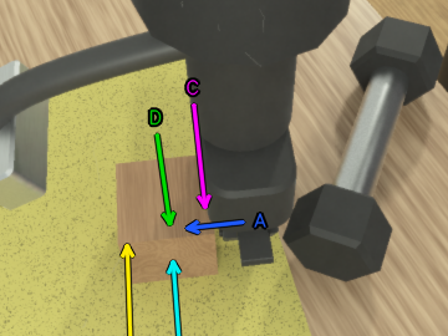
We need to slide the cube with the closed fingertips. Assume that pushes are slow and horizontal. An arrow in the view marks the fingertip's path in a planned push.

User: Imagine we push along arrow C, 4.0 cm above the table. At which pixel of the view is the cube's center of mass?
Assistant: [167, 220]

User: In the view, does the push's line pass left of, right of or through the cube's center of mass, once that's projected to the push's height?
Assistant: Right of it

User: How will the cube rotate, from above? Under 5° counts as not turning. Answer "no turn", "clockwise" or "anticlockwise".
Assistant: clockwise
